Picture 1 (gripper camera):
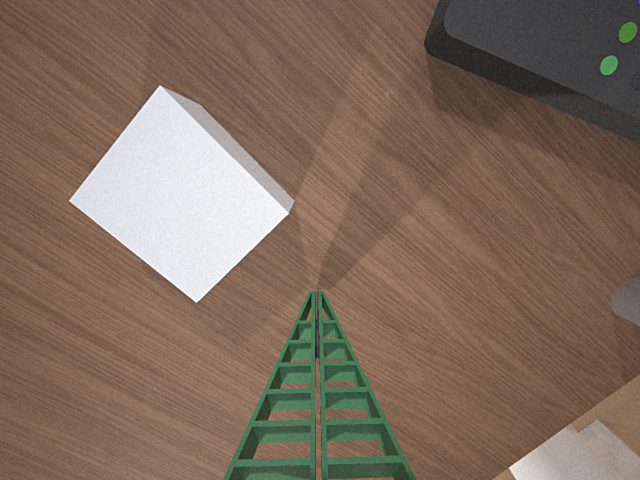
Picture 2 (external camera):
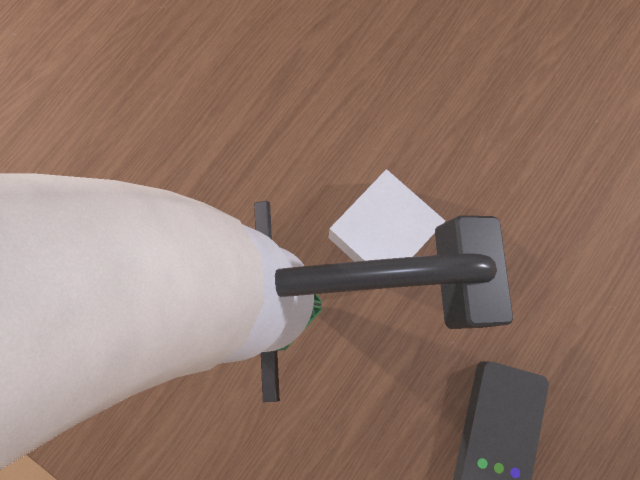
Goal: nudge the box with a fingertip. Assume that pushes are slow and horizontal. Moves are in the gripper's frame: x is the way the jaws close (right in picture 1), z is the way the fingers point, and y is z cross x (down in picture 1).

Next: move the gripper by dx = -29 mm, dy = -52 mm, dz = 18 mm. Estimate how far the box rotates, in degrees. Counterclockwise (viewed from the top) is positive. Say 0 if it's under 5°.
9

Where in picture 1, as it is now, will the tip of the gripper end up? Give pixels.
(259, 204)

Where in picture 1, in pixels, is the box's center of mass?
(198, 200)

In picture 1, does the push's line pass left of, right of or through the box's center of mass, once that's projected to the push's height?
Right of it

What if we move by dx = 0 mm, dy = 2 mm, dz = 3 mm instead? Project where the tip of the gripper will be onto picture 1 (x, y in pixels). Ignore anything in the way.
(316, 296)

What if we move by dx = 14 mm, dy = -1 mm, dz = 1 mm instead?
(340, 295)

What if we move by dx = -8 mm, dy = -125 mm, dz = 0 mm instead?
(284, 14)
